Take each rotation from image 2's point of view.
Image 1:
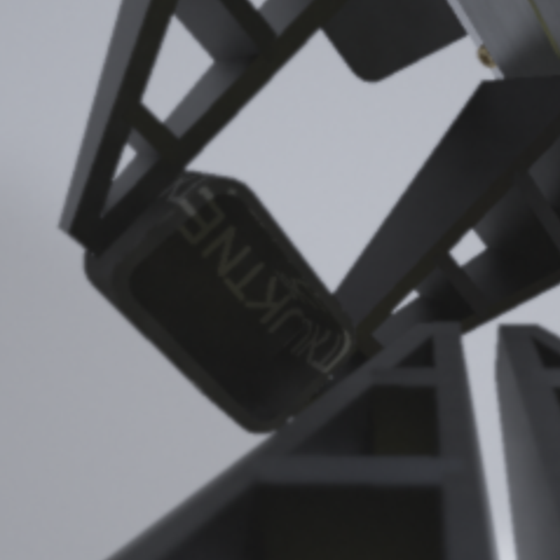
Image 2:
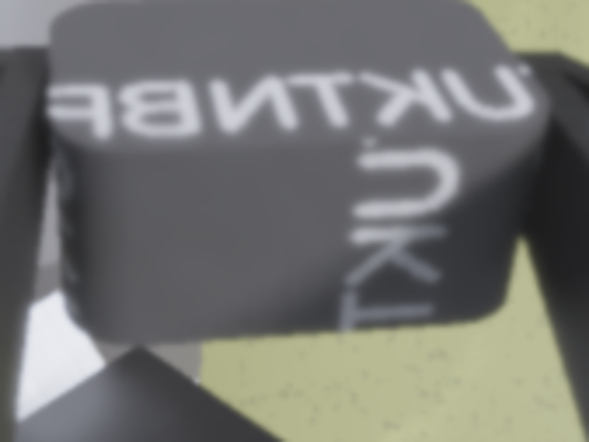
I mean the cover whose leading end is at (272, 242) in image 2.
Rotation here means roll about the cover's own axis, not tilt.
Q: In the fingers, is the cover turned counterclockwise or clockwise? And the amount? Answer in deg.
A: counterclockwise, 7°

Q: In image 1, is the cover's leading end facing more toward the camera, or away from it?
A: toward
